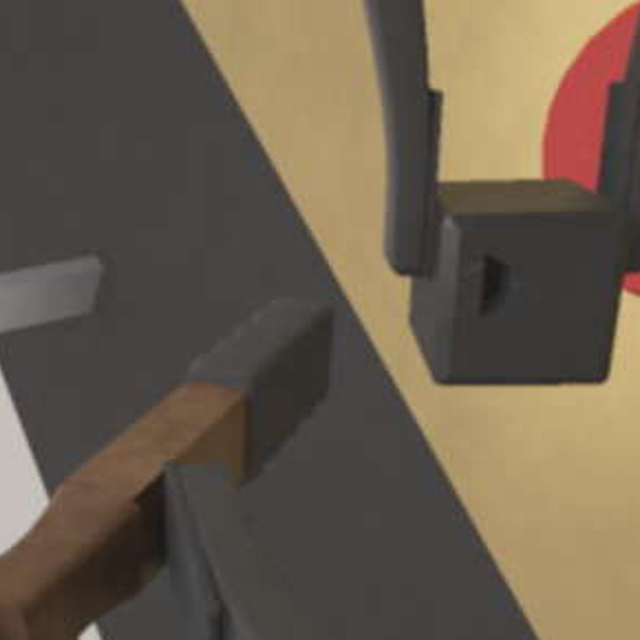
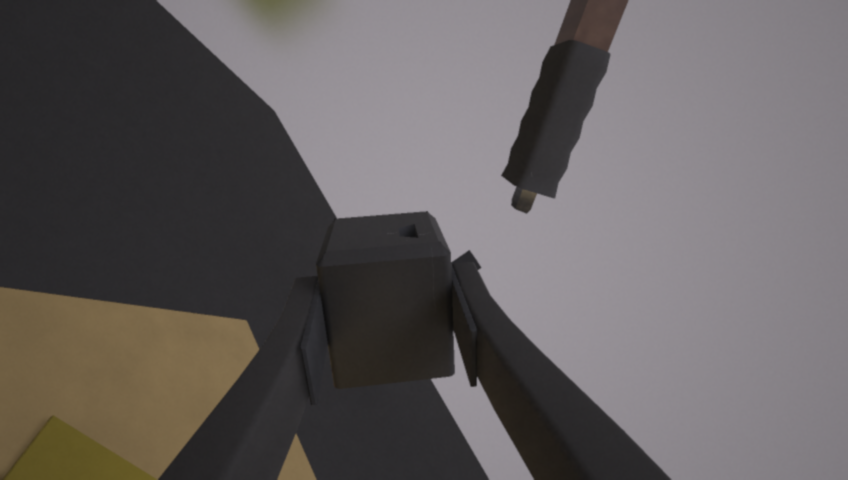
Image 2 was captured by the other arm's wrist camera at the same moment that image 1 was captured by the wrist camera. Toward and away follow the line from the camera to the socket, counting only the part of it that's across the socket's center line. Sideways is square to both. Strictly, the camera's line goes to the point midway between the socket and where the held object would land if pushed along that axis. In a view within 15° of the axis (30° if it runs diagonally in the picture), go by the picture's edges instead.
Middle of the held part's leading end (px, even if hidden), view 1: (310, 339)
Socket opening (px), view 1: (495, 286)
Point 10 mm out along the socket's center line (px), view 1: (509, 303)
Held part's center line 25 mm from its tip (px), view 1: (255, 392)
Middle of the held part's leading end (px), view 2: (518, 208)
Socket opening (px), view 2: (407, 231)
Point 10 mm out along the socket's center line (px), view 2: (404, 189)
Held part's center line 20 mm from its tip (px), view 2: (547, 131)
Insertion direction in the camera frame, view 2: [0.05, 0.94, 0.34]
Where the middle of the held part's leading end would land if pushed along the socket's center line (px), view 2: (517, 211)
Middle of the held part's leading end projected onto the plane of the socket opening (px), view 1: (310, 338)
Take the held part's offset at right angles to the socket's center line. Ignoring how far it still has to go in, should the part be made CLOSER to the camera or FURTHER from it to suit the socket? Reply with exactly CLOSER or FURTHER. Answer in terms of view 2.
CLOSER
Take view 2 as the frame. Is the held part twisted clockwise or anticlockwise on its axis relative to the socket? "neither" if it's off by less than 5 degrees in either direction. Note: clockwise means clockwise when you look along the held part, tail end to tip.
neither
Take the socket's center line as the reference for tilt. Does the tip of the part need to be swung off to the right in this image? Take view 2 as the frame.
Yes.
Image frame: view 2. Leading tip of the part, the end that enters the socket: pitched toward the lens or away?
Toward the lens
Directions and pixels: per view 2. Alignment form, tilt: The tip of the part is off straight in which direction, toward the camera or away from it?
The tip is off straight by 4° toward the camera.
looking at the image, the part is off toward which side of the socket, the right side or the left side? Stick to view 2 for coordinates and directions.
the right side
